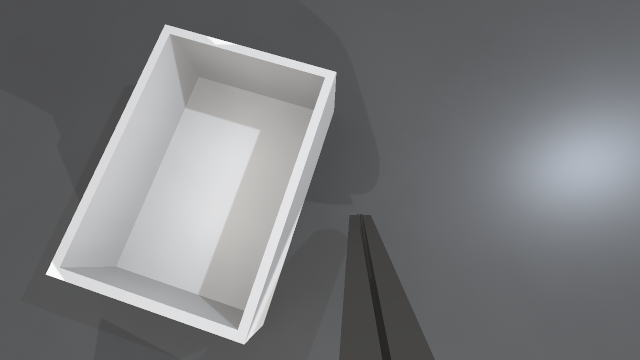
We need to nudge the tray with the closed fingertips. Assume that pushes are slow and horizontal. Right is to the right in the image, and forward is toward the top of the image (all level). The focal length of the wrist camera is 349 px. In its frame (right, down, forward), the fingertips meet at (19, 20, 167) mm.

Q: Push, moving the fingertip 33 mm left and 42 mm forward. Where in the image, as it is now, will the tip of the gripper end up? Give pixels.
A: (290, 139)

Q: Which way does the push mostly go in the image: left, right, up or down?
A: up

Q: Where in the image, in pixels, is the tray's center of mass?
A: (218, 180)

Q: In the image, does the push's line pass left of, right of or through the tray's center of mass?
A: Right of it

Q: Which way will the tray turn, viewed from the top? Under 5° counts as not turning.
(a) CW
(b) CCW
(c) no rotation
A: b
